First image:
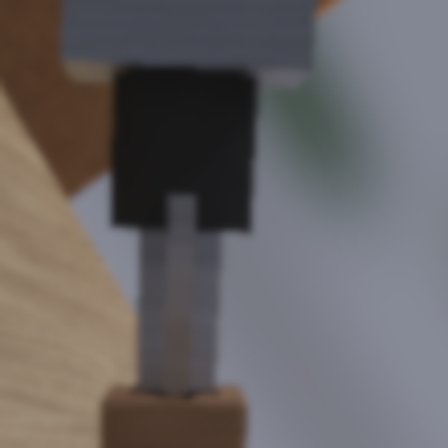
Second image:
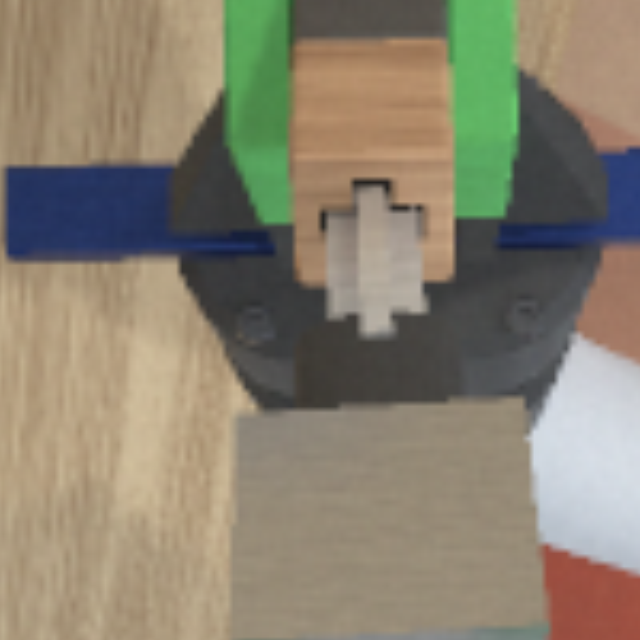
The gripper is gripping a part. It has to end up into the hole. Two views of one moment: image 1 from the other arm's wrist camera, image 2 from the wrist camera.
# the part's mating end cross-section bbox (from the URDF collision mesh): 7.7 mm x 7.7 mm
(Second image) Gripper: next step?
It's lined up and straight, so guide it straight in.
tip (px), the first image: (175, 389)
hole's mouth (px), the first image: (175, 392)
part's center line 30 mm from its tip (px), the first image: (186, 49)
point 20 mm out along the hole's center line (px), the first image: (178, 171)
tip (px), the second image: (373, 222)
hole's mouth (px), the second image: (373, 223)
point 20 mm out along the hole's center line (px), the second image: (375, 389)
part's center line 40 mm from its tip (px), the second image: (388, 584)
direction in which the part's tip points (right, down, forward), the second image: [-0.03, -0.82, 0.57]
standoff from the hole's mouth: 0.2 mm
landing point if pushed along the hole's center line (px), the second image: (373, 221)
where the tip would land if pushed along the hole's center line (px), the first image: (175, 392)
